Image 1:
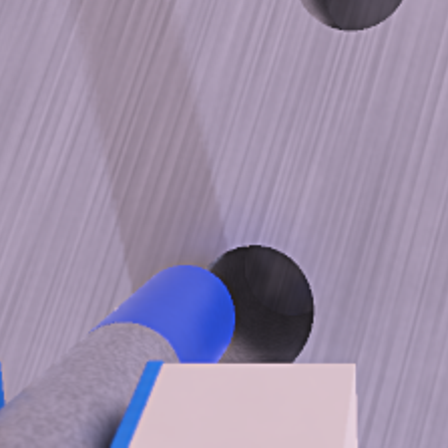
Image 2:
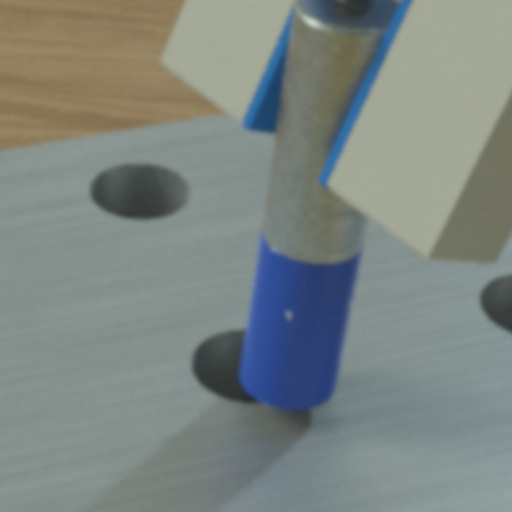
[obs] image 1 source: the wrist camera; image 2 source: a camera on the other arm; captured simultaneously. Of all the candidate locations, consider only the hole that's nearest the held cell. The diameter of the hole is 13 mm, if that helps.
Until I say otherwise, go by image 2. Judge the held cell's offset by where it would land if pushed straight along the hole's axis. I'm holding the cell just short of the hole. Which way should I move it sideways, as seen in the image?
Left.

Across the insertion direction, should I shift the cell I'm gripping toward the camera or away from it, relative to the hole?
I should shift it away from the camera.

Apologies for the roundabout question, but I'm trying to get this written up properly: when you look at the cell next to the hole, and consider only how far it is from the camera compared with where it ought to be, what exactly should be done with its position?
Move it farther from the camera

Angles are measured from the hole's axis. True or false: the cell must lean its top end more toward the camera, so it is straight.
True

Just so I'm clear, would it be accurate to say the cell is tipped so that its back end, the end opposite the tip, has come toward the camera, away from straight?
No

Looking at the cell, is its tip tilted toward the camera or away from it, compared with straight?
toward

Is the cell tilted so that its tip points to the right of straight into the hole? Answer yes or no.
no
